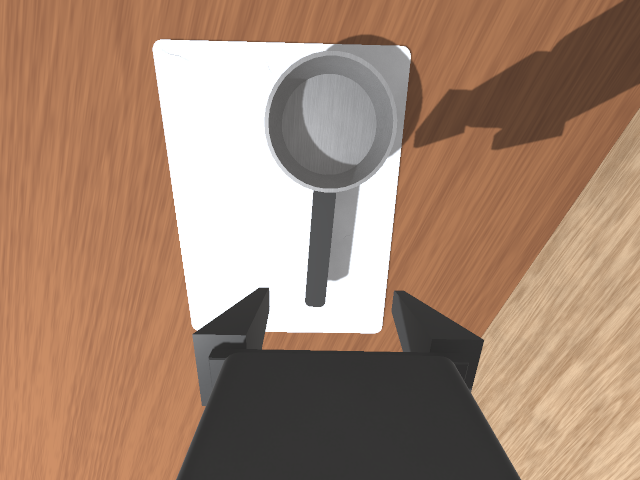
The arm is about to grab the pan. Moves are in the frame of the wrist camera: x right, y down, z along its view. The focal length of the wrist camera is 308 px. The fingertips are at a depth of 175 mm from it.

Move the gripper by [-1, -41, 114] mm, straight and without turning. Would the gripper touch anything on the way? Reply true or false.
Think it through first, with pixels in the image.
Path of the gripper's tip: [331, 299] to [325, 231]
Height above the table: 182 mm to 61 mm
Nothing is in the way.
Answer: false
